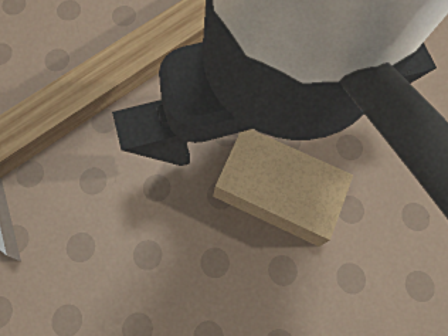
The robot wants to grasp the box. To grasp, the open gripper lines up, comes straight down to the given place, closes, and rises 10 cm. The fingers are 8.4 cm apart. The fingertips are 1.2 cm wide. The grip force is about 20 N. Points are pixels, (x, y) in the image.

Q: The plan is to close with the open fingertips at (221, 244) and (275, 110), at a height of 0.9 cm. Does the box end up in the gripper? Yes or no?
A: Yes
